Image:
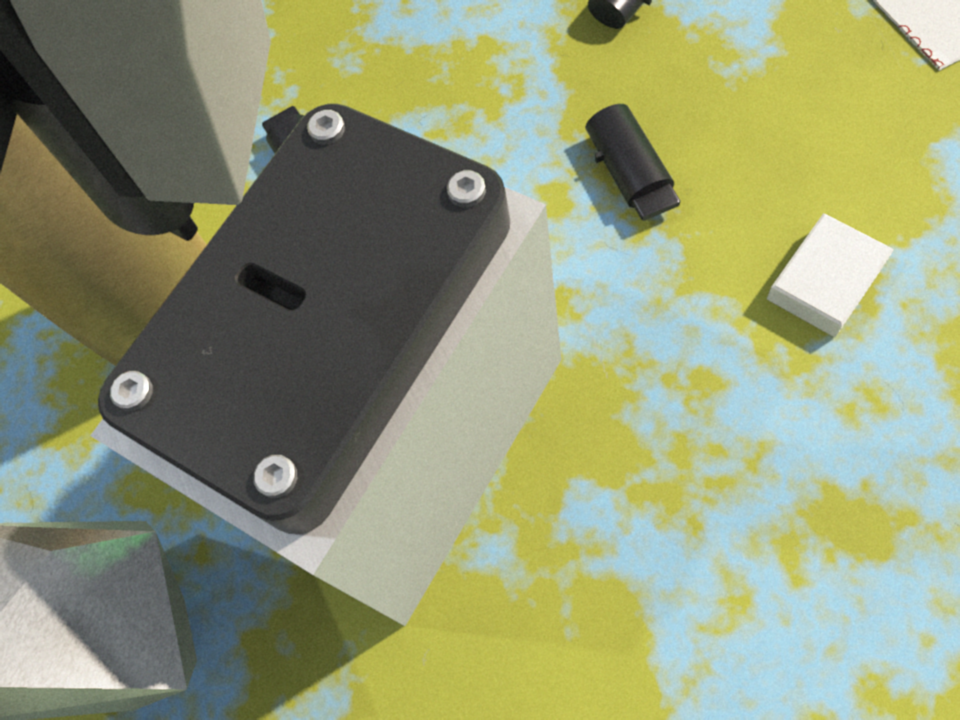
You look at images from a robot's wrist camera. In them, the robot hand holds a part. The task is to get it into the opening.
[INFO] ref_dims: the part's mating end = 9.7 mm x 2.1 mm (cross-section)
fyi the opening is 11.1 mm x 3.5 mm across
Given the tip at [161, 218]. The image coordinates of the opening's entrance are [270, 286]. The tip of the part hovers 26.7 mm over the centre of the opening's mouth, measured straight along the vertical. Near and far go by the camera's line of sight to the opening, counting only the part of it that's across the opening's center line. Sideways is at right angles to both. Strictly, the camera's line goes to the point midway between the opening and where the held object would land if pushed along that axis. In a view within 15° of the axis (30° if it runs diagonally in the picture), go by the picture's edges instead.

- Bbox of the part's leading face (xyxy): [126, 196, 197, 240]
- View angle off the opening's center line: 34°
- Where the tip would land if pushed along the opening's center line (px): [245, 316]
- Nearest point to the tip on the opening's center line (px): [193, 182]

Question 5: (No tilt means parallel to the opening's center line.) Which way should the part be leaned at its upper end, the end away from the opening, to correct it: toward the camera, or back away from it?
Back away from it

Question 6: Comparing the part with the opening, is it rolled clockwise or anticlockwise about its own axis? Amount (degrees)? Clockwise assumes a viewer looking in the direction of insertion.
Anticlockwise, 1°

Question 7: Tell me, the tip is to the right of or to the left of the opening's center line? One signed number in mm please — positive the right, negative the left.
-5.4

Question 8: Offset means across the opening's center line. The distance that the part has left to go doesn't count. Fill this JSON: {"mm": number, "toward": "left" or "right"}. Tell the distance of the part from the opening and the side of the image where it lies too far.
{"mm": 5.4, "toward": "left"}

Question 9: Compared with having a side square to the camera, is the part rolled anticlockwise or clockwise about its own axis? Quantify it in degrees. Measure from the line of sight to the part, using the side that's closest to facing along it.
Anticlockwise, 22°

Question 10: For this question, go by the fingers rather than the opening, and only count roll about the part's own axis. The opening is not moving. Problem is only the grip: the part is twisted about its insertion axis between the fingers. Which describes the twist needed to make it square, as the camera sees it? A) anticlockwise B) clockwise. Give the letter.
A

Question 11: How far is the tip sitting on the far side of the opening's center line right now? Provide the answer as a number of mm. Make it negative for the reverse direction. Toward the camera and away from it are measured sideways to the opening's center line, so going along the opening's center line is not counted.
-1.6

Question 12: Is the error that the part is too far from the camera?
No
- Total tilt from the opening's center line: 7°
